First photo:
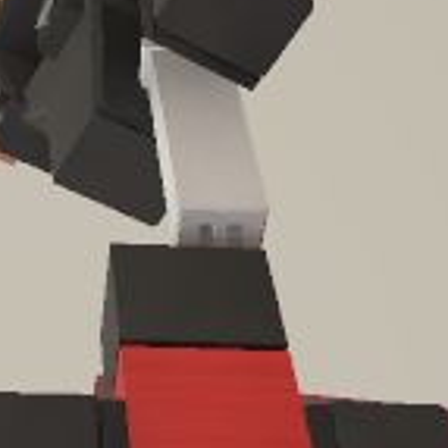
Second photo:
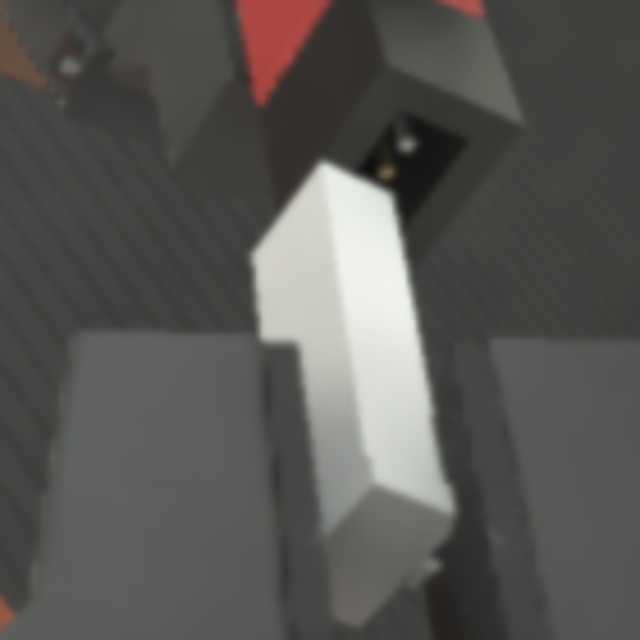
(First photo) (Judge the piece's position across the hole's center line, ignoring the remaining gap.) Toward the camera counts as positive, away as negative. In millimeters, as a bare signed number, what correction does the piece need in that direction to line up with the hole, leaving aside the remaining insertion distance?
-3.3
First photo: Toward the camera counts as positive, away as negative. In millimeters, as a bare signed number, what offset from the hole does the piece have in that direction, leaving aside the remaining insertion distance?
3.3
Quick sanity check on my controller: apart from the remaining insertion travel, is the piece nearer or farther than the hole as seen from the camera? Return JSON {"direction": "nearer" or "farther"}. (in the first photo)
{"direction": "nearer"}
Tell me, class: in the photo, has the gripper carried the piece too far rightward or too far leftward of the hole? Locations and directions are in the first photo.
It has carried it too far rightward.
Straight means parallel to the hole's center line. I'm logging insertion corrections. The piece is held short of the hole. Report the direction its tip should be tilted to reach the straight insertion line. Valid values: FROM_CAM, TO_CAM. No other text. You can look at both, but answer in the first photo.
TO_CAM
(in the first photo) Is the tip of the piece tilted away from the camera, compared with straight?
Yes
